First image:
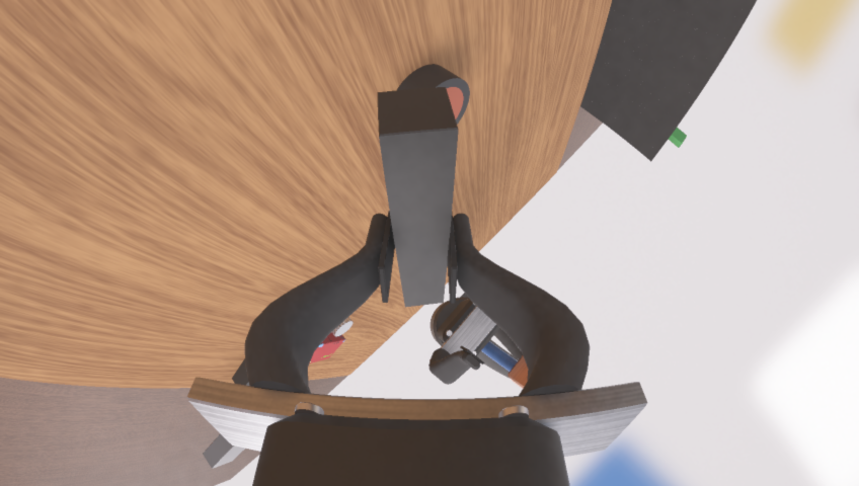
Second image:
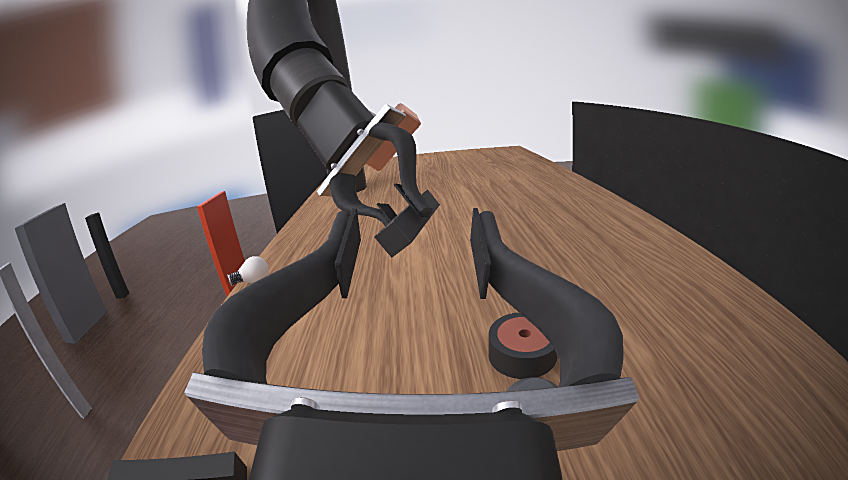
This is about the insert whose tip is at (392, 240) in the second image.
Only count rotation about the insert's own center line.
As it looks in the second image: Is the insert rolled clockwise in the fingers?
Yes
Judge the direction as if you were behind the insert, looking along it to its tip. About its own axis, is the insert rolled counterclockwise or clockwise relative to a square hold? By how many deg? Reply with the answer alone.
7° counterclockwise
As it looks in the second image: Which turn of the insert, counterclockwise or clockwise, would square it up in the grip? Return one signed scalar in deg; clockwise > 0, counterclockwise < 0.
-7
